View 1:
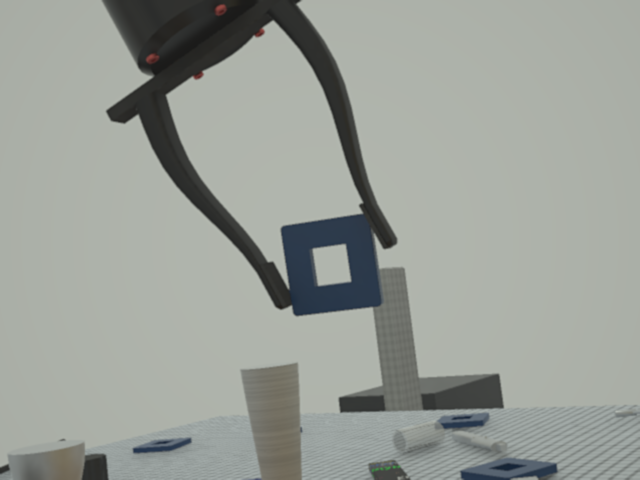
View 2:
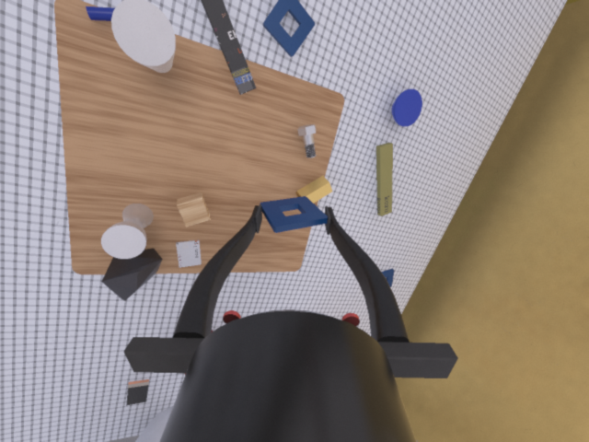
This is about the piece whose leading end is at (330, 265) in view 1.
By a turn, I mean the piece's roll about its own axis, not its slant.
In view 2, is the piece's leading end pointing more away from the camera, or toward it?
away
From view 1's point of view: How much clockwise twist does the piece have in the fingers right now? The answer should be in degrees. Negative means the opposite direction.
22
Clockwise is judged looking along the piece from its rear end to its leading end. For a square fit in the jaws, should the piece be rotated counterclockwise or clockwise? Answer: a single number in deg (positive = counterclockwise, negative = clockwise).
-22
